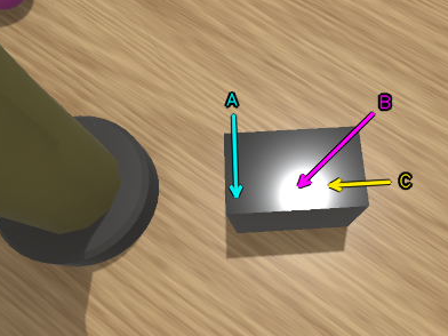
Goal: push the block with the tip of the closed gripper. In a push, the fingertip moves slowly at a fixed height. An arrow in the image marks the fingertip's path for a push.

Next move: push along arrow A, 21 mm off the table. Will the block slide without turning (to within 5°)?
No.
